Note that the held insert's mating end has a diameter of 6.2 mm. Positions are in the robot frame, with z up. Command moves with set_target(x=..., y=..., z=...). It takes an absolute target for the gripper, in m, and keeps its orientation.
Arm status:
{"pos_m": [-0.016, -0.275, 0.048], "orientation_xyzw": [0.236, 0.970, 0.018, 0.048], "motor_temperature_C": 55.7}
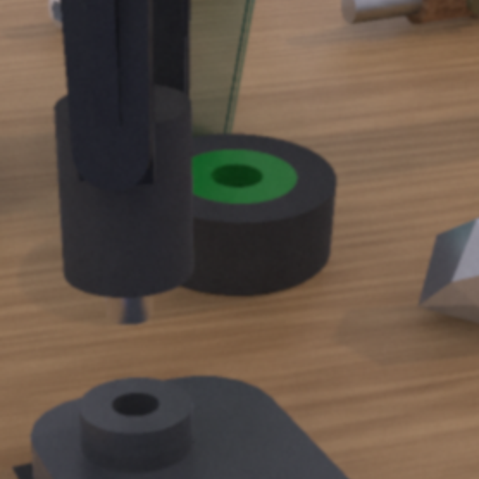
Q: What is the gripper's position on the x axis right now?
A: -0.016
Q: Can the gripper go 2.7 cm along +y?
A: set_target(x=-0.016, y=-0.248, z=0.048)
